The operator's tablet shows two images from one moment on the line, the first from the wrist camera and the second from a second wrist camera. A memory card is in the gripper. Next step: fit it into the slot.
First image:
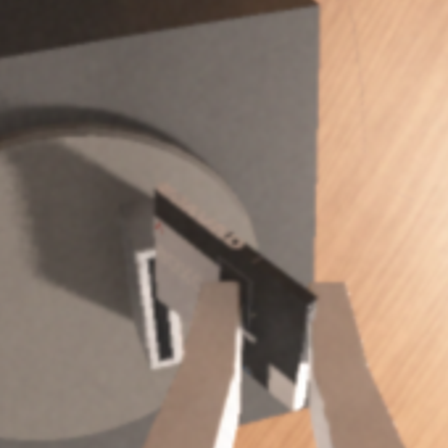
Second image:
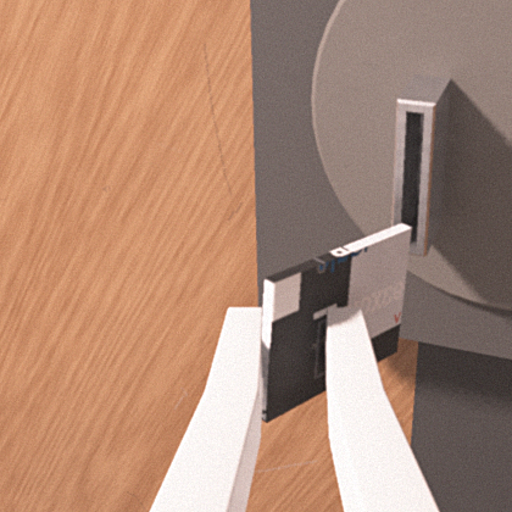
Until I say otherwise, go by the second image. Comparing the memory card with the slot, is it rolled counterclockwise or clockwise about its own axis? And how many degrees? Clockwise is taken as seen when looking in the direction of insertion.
1° clockwise
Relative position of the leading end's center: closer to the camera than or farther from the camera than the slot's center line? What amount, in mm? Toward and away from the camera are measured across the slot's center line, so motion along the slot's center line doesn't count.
17.6 mm farther
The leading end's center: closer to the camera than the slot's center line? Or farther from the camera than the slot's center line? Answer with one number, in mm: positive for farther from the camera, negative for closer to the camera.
17.6
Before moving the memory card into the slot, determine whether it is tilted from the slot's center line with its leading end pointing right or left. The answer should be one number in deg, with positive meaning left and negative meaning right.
-26
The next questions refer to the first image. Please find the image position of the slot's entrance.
(161, 311)
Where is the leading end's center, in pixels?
(159, 241)
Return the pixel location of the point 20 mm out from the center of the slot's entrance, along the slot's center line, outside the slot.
(192, 392)
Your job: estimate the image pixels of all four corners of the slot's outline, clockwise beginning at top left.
(146, 258), (163, 254), (174, 358), (158, 362)
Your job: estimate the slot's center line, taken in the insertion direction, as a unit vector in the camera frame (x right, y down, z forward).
[-0.33, -0.51, 0.79]
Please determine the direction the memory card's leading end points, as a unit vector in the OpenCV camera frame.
[-0.71, -0.46, 0.54]
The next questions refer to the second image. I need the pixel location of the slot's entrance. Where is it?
(411, 181)
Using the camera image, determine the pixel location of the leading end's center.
(400, 288)
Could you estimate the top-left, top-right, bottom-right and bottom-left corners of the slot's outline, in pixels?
(406, 111), (424, 113), (416, 247), (399, 245)
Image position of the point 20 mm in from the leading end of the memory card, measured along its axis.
(320, 326)
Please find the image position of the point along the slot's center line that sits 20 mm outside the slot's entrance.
(382, 236)
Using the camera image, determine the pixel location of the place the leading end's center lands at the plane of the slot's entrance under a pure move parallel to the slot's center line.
(405, 277)
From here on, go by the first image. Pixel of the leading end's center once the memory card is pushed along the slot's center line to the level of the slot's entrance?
(153, 226)
